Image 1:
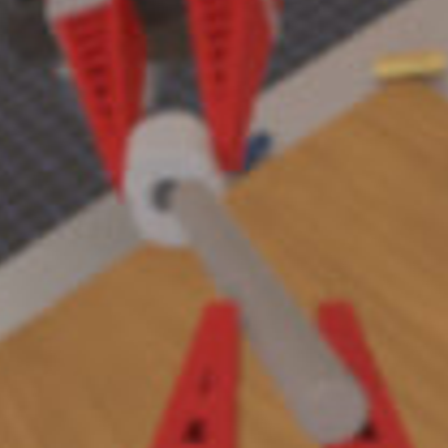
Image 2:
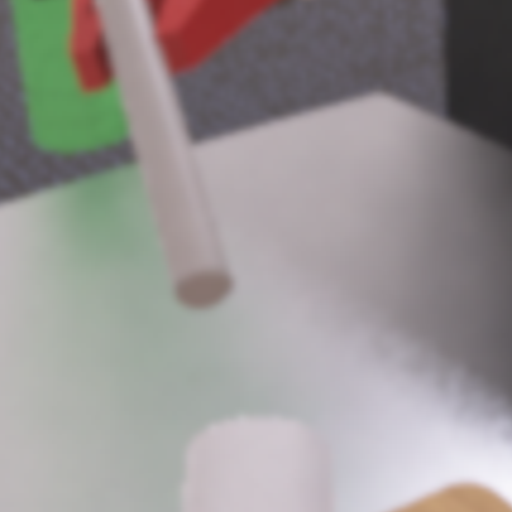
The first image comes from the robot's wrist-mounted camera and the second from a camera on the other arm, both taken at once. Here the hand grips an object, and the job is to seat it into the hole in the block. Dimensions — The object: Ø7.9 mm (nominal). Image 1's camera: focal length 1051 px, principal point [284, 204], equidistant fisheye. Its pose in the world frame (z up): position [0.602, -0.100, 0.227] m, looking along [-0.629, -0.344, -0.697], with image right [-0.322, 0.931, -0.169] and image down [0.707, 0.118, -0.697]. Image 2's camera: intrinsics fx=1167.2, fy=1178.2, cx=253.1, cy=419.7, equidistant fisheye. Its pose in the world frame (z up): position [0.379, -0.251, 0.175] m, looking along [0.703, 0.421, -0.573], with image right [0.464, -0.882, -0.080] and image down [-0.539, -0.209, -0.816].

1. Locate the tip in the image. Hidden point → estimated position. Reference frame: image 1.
[190, 199]

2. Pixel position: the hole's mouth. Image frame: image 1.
[168, 196]

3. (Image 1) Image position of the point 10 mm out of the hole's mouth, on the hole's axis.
[167, 220]

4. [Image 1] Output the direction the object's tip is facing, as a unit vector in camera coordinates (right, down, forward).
[-0.28, -0.31, 0.91]

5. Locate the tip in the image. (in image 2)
[205, 290]

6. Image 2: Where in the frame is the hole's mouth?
[264, 466]

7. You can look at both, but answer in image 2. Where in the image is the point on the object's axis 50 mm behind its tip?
[136, 56]

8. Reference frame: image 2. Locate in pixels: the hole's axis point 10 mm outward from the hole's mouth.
[264, 404]

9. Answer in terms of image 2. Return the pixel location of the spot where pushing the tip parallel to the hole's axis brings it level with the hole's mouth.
[200, 420]

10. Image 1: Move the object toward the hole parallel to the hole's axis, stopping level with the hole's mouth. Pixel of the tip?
[190, 146]

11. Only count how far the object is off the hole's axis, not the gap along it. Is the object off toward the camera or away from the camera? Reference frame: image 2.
toward the camera

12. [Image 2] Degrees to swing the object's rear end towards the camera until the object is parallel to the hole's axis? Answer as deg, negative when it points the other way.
-6

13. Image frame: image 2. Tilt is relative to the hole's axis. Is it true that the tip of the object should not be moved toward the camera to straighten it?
No
